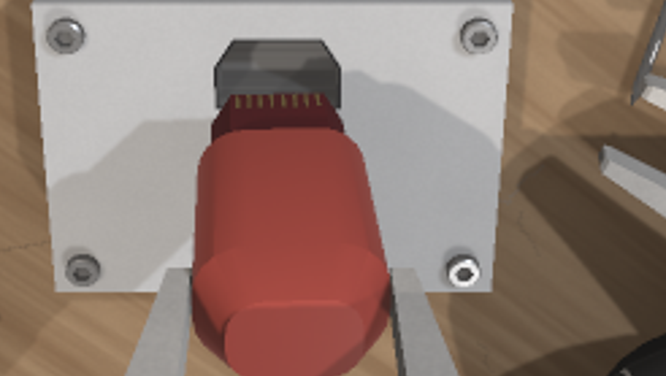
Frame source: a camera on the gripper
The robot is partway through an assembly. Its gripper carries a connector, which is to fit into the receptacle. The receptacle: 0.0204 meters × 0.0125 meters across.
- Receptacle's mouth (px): [277, 74]
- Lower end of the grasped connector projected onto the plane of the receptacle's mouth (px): [277, 74]
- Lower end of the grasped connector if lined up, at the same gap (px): [277, 128]

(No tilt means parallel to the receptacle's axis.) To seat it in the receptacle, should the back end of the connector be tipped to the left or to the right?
left

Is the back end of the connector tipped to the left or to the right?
right

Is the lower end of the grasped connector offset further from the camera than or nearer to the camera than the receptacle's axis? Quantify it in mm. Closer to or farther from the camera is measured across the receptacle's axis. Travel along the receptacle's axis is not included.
0 mm

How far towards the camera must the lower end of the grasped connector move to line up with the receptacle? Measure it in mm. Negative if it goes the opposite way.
0
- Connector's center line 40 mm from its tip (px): [292, 315]
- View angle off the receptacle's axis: 30°
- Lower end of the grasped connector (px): [277, 128]
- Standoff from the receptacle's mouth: 17 mm

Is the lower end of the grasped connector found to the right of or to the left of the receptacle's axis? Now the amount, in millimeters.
0 mm
